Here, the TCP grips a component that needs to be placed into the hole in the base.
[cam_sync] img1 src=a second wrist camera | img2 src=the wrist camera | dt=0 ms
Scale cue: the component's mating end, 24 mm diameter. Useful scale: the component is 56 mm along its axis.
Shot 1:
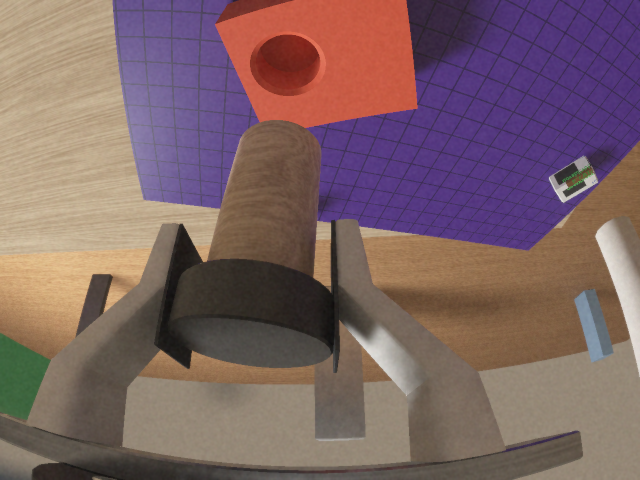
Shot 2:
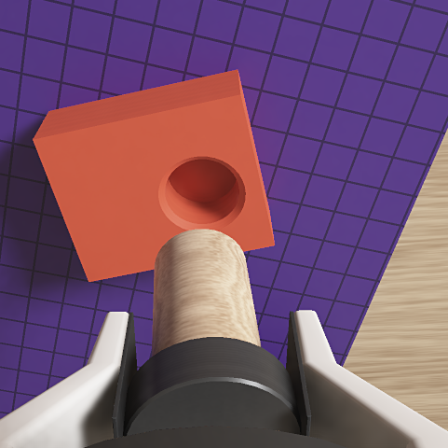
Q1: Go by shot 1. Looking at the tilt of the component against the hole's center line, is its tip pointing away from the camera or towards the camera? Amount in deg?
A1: 1° towards
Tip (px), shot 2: (200,267)
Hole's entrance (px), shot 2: (202,195)
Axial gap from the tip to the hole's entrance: 45.3 mm
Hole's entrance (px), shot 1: (287,65)
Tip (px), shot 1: (279,152)
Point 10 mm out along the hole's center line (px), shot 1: (286,78)
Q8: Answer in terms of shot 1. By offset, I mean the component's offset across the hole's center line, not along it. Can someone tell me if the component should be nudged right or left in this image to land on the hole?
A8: It should be nudged left.
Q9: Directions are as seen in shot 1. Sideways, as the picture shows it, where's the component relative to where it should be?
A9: Too far right
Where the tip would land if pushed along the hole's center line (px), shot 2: (202,184)
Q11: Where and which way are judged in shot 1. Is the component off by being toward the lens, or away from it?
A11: Away from the lens, 4.1 mm.
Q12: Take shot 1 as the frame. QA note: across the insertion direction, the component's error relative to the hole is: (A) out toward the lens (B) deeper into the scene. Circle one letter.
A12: B
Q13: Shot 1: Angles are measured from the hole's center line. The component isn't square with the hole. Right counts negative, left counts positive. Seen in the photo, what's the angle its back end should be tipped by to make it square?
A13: -3°
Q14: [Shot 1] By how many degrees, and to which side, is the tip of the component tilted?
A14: 3° to the right
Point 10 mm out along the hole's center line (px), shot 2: (201,211)
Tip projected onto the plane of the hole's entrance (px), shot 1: (288,74)
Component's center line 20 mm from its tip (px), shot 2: (204,318)
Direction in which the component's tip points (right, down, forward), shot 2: [-0.07, -0.46, 0.89]
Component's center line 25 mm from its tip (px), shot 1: (267,222)
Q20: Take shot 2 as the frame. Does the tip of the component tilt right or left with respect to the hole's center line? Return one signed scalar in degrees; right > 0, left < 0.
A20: -3
